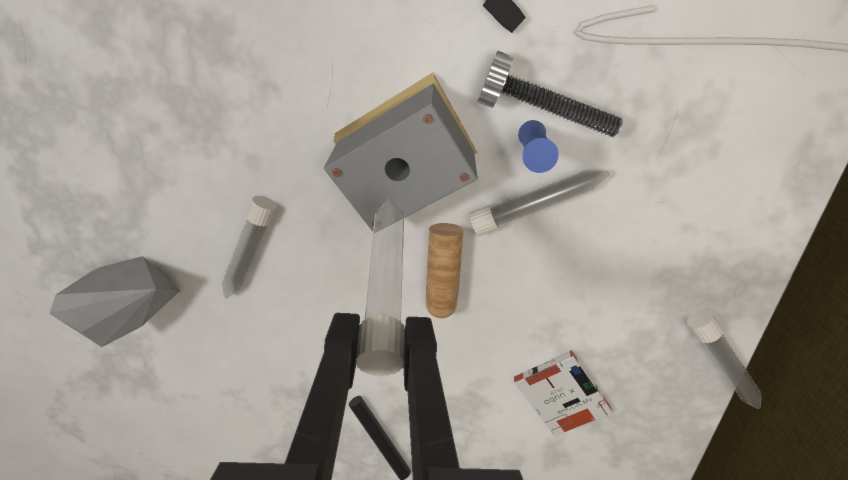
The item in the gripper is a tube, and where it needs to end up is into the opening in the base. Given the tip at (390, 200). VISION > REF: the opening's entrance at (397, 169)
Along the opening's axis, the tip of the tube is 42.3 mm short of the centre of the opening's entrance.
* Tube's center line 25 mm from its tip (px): (388, 238)
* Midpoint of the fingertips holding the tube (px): (381, 337)
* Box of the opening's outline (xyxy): [384, 157, 409, 181]
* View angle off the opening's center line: 25°
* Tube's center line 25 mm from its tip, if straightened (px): (384, 228)
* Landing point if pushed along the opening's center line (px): (398, 164)

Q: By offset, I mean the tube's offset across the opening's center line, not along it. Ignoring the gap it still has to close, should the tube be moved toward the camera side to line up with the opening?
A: No

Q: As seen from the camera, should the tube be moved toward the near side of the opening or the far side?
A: far

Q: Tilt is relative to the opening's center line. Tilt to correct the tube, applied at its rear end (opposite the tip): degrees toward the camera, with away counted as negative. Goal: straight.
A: 11°
